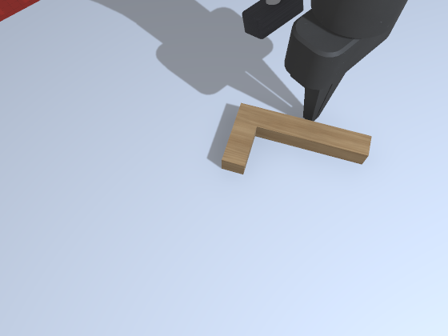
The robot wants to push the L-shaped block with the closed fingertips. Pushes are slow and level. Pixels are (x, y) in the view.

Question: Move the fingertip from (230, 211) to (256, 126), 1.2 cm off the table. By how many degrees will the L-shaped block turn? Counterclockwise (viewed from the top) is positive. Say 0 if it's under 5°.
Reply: -28
